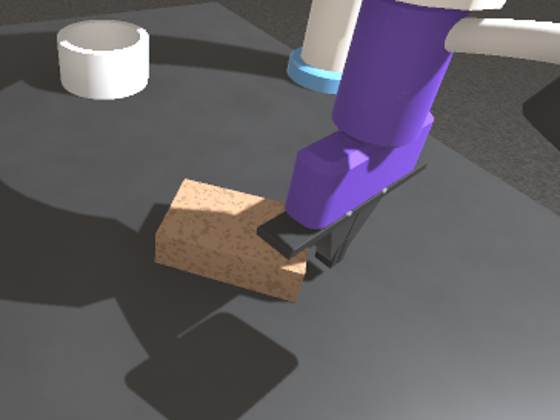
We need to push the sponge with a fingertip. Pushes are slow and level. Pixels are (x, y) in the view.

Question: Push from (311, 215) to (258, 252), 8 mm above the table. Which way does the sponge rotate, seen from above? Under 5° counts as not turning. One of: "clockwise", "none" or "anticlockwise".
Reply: clockwise
